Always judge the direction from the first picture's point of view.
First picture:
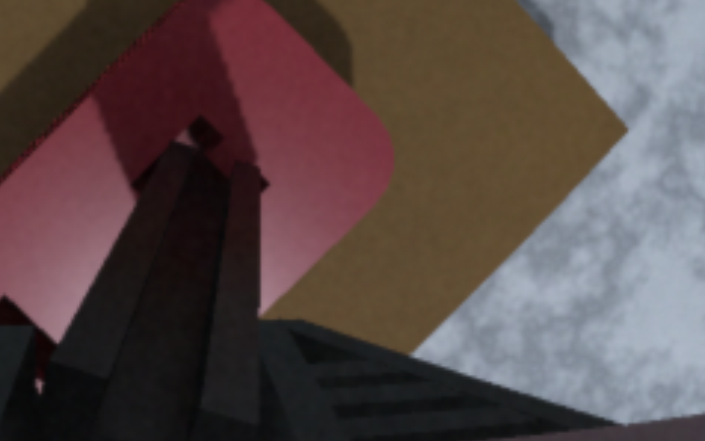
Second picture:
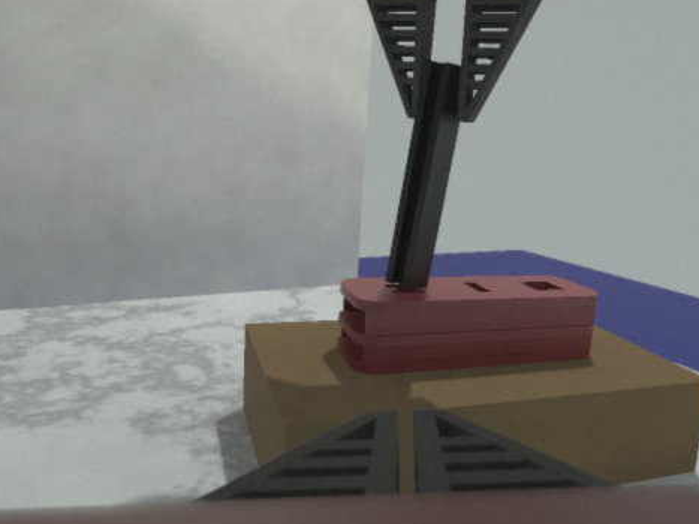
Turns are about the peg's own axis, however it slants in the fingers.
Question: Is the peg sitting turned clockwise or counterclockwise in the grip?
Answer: clockwise
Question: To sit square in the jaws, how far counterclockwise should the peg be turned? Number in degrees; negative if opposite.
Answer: 18
